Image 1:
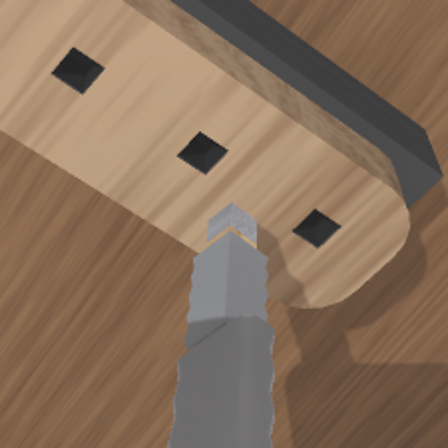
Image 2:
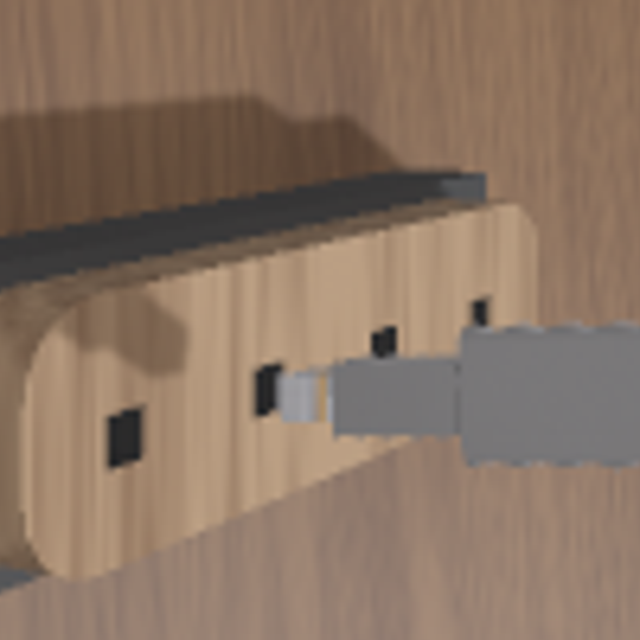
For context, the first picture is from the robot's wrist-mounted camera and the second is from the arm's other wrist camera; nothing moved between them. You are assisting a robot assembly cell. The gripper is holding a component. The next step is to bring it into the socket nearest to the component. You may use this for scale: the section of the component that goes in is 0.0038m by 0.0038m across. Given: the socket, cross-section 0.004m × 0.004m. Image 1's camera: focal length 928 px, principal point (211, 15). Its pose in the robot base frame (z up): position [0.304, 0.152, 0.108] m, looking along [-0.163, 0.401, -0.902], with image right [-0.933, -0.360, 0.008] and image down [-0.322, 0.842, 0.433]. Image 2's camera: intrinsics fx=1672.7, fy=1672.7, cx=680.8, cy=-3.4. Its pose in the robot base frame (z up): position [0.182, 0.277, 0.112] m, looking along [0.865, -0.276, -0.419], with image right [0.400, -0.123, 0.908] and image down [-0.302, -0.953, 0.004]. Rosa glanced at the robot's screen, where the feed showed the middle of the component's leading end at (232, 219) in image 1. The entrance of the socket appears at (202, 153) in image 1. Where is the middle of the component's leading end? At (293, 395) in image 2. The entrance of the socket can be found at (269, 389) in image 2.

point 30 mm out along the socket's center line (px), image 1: (202, 352)
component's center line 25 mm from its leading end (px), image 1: (221, 419)
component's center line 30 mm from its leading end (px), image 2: (616, 394)
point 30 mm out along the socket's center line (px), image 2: (573, 427)
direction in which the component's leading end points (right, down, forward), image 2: [-0.90, 0.10, 0.41]
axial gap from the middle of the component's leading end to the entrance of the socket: 6.6 mm
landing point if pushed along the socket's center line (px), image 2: (229, 387)
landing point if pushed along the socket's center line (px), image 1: (231, 183)

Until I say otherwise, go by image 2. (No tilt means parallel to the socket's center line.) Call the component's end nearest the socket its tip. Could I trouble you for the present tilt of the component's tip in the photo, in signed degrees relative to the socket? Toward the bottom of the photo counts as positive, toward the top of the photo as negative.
+6°

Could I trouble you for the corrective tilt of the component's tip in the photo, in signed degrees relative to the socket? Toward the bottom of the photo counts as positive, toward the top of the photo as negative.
-6°

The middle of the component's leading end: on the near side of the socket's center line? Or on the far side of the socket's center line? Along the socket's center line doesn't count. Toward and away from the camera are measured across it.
near side

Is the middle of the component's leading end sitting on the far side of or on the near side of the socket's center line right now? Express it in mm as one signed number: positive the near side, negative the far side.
+5.3

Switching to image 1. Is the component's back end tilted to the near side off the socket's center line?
no

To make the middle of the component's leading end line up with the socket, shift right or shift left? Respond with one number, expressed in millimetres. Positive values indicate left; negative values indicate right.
+3.2

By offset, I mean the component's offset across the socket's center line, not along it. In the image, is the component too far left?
No
